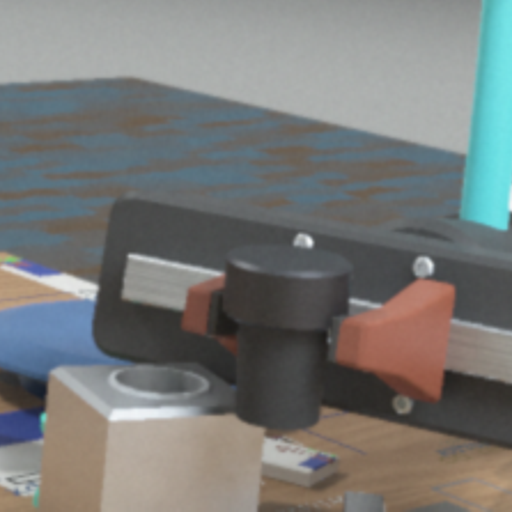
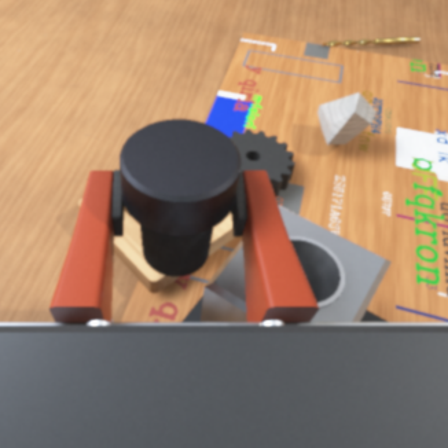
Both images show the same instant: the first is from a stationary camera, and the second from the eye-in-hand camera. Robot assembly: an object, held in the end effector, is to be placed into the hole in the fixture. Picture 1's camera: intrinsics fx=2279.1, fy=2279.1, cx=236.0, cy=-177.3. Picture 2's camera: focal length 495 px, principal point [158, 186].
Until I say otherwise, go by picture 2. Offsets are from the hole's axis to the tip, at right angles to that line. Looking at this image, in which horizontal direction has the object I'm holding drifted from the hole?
To the left.
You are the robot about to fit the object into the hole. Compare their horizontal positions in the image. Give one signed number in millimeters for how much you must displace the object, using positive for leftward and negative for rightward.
-37 mm
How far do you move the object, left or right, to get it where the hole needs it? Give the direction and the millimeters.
37 mm right
